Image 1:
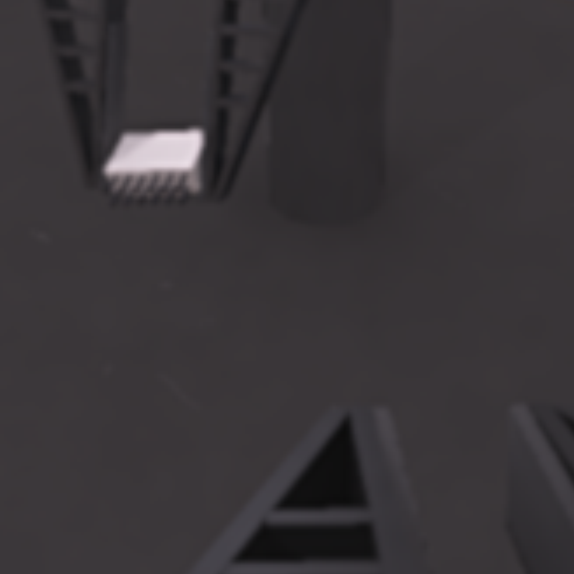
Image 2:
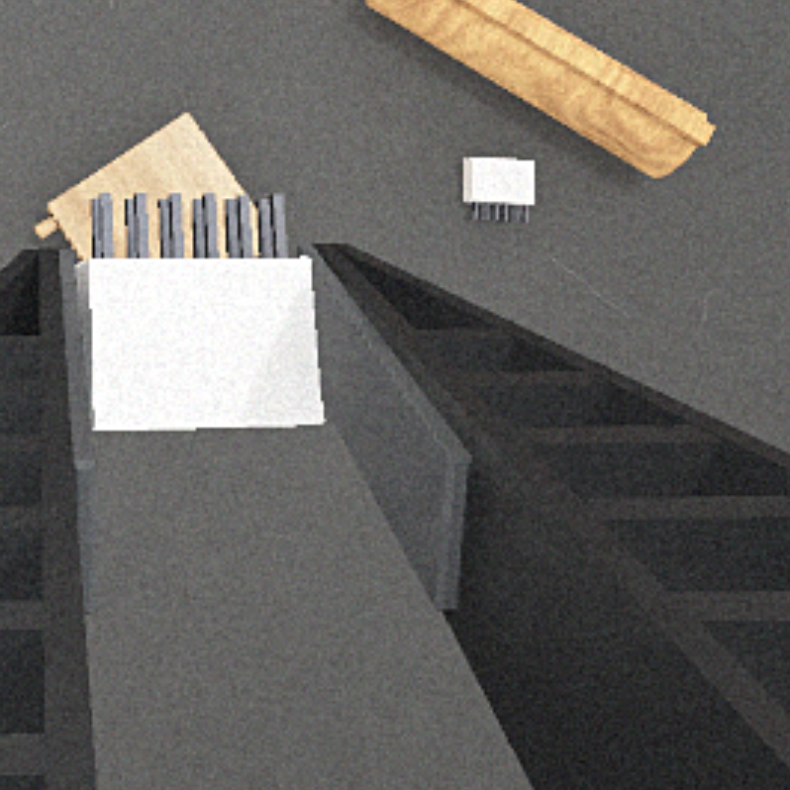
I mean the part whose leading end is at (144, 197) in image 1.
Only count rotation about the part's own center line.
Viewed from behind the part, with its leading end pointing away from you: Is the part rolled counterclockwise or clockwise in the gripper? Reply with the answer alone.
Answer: clockwise
